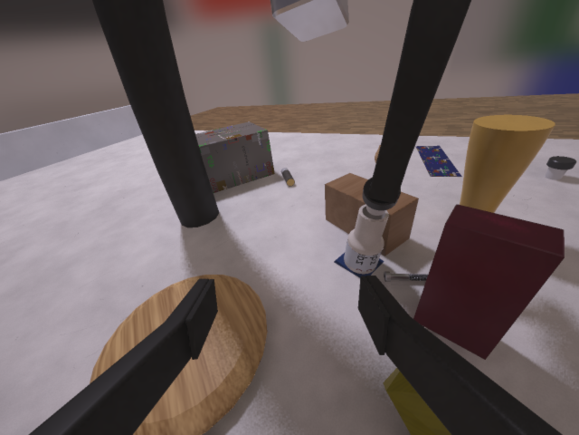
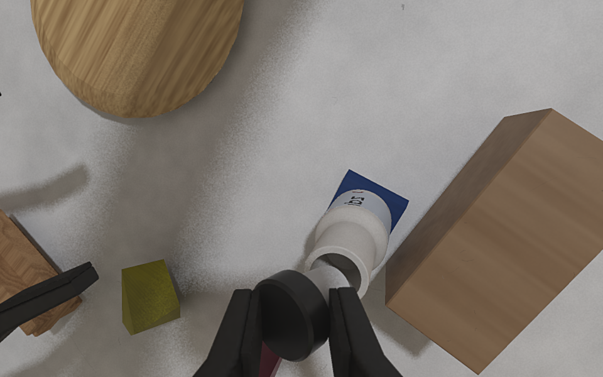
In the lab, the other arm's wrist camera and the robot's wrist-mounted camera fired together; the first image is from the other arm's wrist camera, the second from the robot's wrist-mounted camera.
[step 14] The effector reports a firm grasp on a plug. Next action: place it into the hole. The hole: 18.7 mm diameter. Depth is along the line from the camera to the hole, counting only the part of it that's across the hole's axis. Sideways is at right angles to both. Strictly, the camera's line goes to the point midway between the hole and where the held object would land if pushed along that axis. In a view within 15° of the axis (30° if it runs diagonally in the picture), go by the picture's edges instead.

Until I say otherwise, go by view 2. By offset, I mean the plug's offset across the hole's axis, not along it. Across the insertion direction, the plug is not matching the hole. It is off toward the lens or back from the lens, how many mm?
Back from the lens, 0.8 mm.
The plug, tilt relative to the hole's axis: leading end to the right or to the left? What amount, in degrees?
Right, 23 degrees
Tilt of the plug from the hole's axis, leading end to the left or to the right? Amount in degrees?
Right, 23 degrees
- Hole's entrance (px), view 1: [373, 212]
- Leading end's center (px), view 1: [376, 207]
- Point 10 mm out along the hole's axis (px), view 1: [376, 202]
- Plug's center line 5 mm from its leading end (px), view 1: [377, 203]
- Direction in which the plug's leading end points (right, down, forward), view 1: [0.18, 0.44, 0.88]
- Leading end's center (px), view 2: [331, 287]
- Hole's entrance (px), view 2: [334, 277]
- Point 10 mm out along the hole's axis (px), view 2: [328, 291]
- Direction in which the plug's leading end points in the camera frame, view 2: [0.66, -0.19, 0.72]
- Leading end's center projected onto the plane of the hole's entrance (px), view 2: [334, 279]
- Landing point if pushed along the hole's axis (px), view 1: [374, 212]
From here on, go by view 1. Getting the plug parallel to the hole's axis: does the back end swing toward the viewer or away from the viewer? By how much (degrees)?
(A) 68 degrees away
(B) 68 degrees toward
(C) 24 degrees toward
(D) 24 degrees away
D
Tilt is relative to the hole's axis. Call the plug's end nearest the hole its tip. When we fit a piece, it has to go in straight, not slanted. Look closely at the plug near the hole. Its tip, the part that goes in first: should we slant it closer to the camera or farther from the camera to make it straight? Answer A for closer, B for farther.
A
